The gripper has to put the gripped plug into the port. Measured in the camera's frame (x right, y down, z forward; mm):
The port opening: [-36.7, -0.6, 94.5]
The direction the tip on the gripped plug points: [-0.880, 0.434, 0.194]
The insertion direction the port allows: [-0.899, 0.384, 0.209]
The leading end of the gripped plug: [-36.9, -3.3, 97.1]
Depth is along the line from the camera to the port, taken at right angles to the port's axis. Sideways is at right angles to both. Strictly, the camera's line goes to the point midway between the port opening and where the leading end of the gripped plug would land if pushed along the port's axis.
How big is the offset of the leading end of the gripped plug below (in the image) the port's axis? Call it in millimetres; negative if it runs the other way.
-2.0
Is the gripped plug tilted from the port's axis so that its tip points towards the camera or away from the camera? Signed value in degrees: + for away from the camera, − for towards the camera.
-1
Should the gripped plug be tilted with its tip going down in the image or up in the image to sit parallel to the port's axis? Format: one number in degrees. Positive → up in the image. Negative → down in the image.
+3
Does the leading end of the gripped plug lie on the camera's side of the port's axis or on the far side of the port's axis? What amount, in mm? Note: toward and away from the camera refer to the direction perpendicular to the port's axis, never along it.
Far side, 3.2 mm
